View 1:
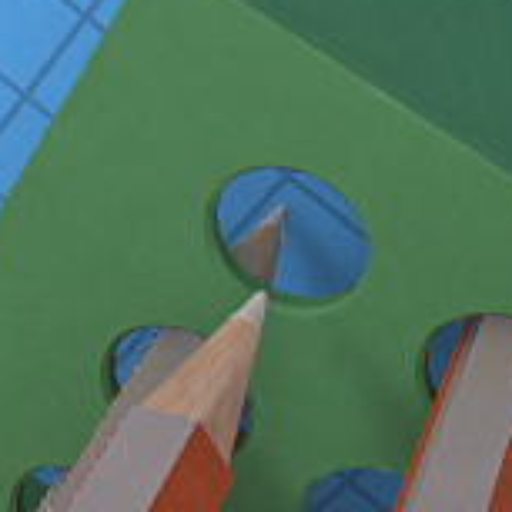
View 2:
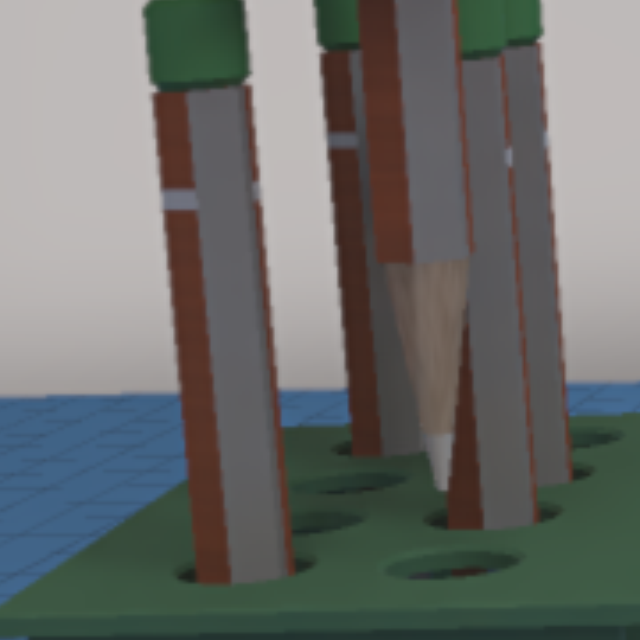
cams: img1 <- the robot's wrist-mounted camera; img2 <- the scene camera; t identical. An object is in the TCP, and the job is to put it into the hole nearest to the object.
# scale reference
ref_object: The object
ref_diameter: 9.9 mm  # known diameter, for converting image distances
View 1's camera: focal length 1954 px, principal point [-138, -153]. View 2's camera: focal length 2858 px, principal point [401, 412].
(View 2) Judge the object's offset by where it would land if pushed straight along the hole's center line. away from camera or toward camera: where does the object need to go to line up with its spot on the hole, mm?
toward camera, 1 mm
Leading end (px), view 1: [262, 296]
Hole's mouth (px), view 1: [286, 242]
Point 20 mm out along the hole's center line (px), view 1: [212, 373]
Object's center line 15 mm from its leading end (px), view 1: [203, 400]
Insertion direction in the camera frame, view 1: [0.46, -0.34, 0.82]
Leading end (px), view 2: [442, 490]
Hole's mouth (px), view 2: [450, 561]
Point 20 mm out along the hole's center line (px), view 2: [434, 359]
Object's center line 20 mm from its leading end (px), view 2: [427, 287]
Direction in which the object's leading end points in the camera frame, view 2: [0.07, 0.98, 0.17]
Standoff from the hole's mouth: 7 mm
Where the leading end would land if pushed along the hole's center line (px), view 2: [447, 558]
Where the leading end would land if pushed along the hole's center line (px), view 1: [285, 254]
